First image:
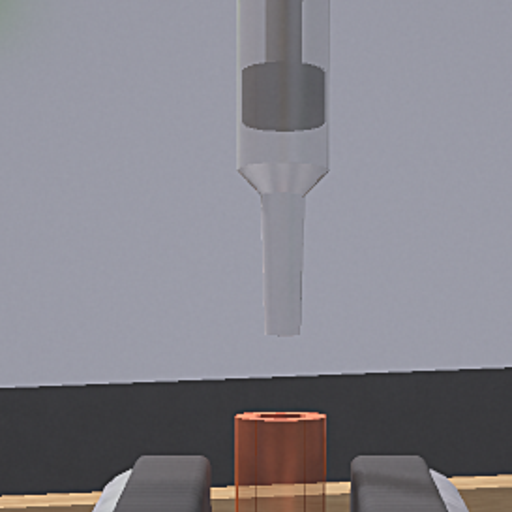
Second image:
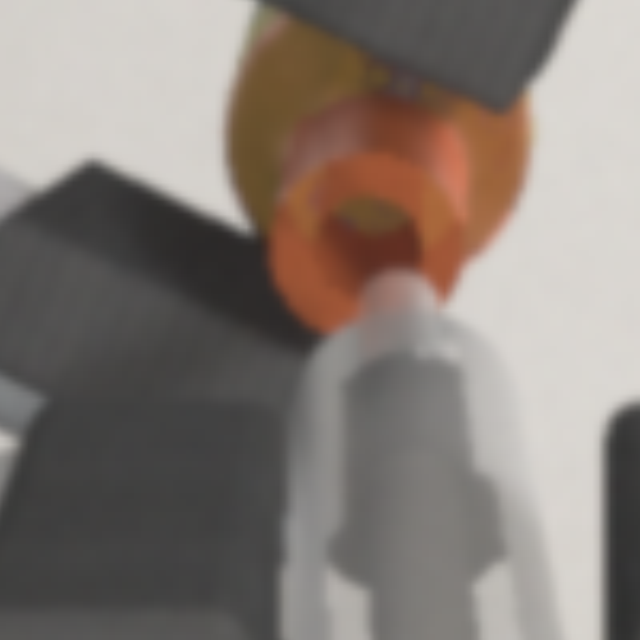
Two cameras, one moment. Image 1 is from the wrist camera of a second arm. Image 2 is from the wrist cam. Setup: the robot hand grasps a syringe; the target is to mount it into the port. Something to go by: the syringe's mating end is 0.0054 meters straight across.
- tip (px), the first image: [282, 335]
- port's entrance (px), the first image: [280, 415]
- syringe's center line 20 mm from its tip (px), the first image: [283, 170]
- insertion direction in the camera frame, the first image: [0.00, 1.00, 0.08]
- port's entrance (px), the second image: [368, 248]
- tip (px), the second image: [398, 309]
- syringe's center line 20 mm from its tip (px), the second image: [407, 419]
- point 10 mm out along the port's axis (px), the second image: [364, 291]
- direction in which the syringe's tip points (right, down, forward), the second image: [-0.04, -0.24, 0.97]
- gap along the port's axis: 9.7 mm
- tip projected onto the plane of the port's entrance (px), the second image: [400, 266]
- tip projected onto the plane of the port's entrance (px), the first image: [282, 414]
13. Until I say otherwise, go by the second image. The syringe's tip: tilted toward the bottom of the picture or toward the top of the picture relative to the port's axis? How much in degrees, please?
1 degree up
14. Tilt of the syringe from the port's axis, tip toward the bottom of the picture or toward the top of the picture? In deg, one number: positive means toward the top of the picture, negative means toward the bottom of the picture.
+1
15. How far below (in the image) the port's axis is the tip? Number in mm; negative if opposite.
+1.1
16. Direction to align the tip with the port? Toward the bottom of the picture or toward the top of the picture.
up
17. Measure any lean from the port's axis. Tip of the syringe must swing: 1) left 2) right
2
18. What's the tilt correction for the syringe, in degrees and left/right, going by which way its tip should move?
2° right
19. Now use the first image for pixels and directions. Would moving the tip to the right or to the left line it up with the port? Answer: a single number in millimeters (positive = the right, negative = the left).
-0.2
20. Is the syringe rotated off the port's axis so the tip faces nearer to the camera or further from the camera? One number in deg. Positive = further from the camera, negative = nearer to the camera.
-2
